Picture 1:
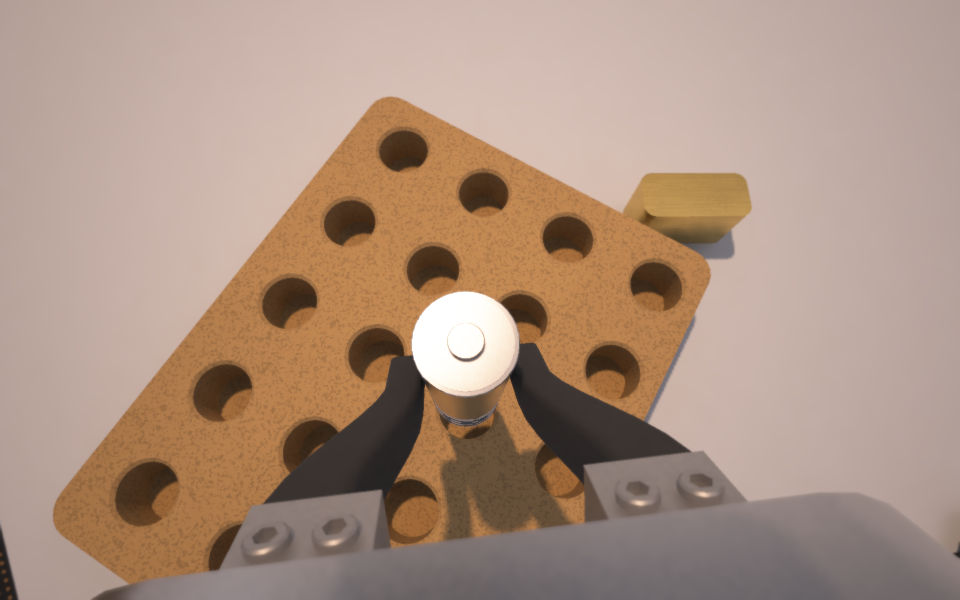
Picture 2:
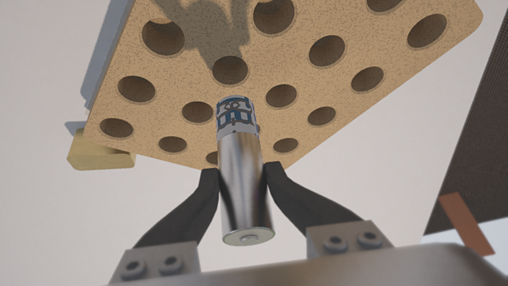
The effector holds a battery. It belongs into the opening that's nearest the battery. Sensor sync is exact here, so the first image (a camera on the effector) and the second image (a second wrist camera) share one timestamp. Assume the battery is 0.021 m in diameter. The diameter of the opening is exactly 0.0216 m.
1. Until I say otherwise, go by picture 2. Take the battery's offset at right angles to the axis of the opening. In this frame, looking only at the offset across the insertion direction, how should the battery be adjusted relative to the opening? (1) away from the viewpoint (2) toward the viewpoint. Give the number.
2
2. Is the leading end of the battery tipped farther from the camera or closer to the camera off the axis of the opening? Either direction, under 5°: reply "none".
none
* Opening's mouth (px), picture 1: (467, 409)
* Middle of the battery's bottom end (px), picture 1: (466, 393)
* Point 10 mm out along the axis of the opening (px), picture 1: (467, 406)
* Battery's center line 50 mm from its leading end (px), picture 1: (466, 362)
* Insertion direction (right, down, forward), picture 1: [-0.03, 0.30, 0.95]
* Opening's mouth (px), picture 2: (230, 72)
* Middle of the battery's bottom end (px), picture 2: (234, 108)
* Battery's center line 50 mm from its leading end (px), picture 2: (244, 192)
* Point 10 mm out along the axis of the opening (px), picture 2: (231, 83)
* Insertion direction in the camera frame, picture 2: [-0.12, -0.79, 0.60]
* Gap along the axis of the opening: 28.4 mm
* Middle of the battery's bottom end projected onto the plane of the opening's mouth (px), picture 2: (230, 74)
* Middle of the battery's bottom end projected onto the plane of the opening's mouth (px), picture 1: (466, 404)
